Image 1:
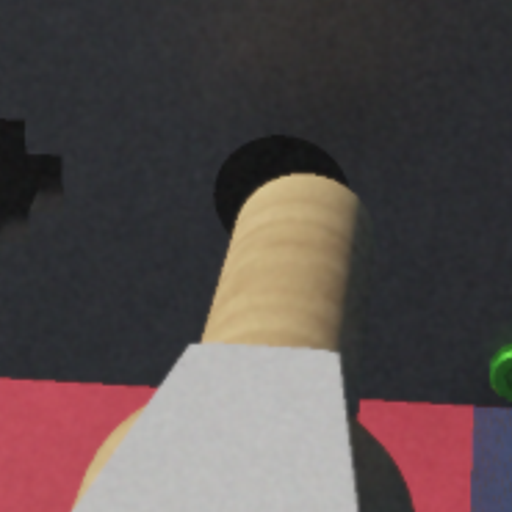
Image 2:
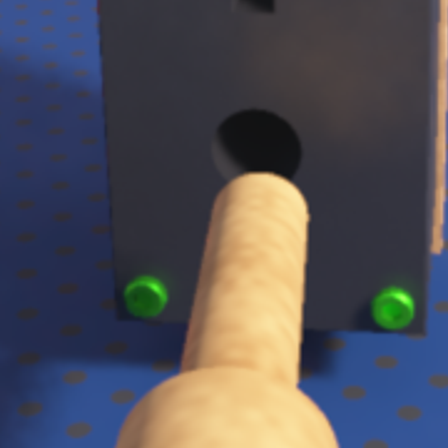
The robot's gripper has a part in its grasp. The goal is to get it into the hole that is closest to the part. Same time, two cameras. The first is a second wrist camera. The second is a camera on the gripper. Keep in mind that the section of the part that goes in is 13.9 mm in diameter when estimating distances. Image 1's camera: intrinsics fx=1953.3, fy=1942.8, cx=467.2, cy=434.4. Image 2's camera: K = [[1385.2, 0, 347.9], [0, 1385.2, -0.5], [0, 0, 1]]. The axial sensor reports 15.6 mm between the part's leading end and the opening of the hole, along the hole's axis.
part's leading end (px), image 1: (305, 241)
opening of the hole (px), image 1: (282, 198)
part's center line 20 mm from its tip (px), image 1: (289, 322)
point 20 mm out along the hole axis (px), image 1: (266, 285)
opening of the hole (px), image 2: (256, 150)
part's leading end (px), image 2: (259, 216)
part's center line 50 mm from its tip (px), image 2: (233, 418)
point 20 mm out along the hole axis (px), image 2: (235, 208)
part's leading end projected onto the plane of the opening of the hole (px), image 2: (274, 171)
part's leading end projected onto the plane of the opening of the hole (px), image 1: (315, 176)
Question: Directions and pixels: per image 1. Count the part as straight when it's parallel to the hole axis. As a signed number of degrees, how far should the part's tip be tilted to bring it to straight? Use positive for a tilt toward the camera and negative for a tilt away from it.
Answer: +5°
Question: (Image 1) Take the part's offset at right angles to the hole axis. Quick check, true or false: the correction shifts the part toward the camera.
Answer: False
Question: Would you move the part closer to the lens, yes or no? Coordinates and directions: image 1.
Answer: No
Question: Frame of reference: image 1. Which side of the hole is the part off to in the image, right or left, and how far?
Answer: Right, 3.1 mm
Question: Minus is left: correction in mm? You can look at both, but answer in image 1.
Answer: -3.1 mm
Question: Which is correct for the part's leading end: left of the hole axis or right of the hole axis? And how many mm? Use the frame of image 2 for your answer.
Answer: right, 3.7 mm
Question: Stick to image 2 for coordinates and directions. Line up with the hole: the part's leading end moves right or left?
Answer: left
